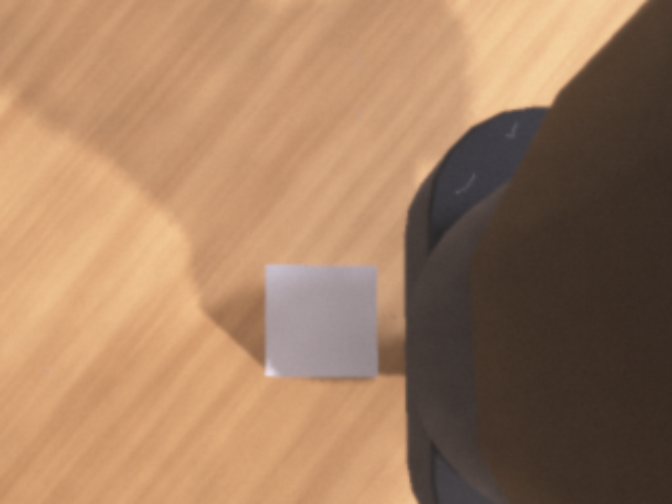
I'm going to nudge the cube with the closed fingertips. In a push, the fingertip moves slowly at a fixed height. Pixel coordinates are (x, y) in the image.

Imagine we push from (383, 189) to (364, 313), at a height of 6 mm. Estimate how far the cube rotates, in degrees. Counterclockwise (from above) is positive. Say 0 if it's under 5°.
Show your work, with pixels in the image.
In the image, it goes mostly down.
The center of mass is at (318, 323).
The push's line passes right of the center of mass.
Pushing down, right of the center of mass, turns it clockwise.
Answer: -69
